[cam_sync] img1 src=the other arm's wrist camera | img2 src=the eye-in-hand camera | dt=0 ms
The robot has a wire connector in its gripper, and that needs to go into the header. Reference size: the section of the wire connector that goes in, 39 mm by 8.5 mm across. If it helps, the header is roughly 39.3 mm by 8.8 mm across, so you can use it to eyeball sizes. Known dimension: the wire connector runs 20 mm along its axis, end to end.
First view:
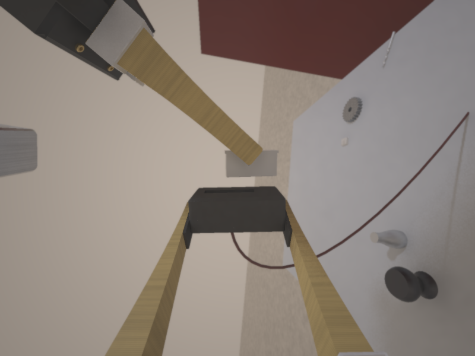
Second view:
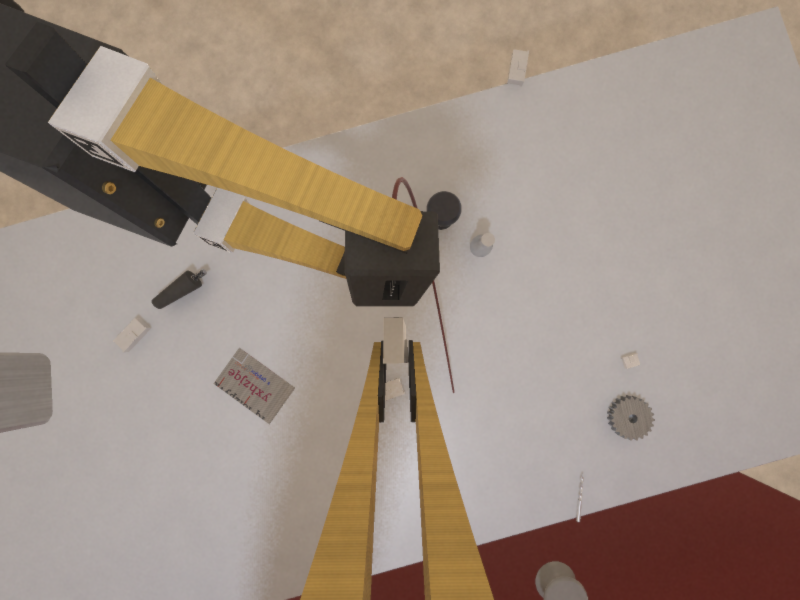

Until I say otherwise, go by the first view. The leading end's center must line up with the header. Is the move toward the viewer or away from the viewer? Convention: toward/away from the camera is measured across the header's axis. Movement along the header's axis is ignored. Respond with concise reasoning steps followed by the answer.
The first view: leading end at (250, 175), header at (229, 191)
The second view: leading end at (395, 322), header at (393, 291)
Let g be the gap along the axis, d the offset away from the first view's camera, and s the offset to the right in the first view
s ≈ 16.7 mm
In the first view it looks 11.5 mm out along the axis: 0.97 g + 0.25 d - 0.01 s = 11.5
In the second view it looks 1.0 mm across the axis (right is positive): 1.0 d - 0.08 s = 1.0
Solving: g = 11.4 mm, d = 2.3 mm
So: Toward
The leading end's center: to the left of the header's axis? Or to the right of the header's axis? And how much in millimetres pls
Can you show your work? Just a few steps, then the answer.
Leading end at (250, 175), header at (229, 191)
Gap along the axis ≈ 11.5 mm
Pushed straight in, it lands at (251, 190)
Its miss has a component of 21.4 px to the right
Scale that way ≈ 1.28 px/mm
Offset = 21.4 / 1.28 = 16.7 mm
So: Right, 16.7 mm
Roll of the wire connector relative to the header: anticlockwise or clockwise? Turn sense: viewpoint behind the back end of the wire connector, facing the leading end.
Anticlockwise
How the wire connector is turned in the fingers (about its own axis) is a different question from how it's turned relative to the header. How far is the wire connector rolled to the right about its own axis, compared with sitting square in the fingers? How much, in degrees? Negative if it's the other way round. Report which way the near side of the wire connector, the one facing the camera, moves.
3
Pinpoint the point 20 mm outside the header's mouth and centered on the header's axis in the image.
(228, 165)
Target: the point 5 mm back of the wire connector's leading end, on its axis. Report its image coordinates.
(251, 169)
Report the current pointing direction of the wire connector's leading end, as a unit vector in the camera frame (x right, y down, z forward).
[0.00, 0.98, 0.19]
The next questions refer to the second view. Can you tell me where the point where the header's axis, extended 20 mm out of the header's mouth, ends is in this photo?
(394, 336)
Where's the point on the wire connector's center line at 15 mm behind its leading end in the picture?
(396, 353)
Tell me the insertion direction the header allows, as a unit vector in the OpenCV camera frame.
[-0.02, -0.98, 0.19]
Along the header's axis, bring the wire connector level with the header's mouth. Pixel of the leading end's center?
(395, 299)
